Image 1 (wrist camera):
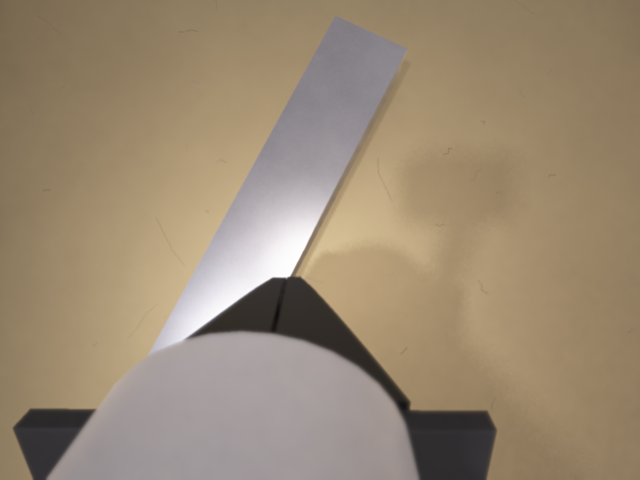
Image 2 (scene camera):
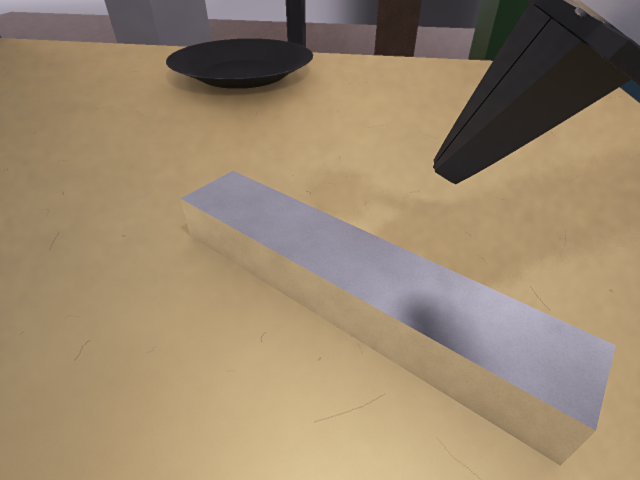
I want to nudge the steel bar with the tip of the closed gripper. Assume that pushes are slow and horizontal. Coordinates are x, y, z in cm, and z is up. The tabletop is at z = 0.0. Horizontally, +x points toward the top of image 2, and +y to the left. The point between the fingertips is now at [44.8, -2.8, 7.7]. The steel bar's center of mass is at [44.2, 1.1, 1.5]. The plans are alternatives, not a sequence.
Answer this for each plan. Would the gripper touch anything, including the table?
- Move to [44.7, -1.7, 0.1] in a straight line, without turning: Yes
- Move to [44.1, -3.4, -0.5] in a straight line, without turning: Yes
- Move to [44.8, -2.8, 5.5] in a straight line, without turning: No
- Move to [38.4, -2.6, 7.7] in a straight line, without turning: No
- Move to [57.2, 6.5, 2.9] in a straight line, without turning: No
